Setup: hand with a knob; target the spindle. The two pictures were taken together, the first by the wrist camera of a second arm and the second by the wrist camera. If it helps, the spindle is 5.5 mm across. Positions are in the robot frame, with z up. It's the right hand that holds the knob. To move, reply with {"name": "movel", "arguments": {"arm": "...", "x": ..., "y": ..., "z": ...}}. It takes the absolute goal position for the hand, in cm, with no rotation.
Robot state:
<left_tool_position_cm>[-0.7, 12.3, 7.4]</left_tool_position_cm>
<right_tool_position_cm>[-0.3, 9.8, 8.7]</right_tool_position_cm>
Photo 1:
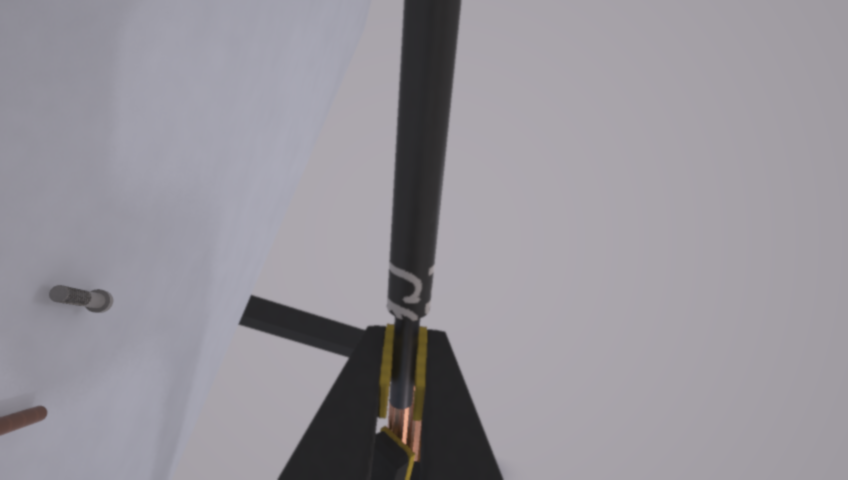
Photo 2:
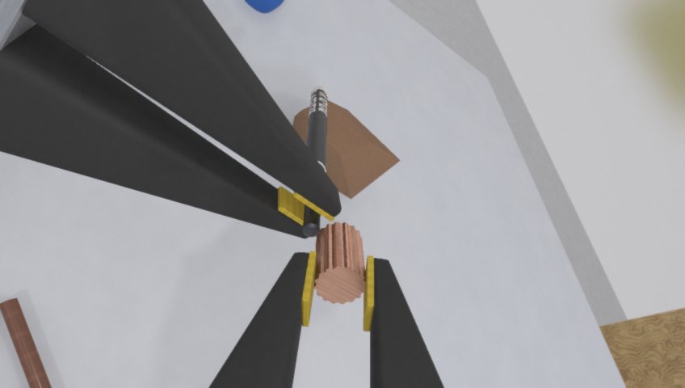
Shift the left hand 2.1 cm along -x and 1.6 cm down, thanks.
{"name": "movel", "arguments": {"arm": "left", "x": -2.8, "y": 12.3, "z": 5.8}}
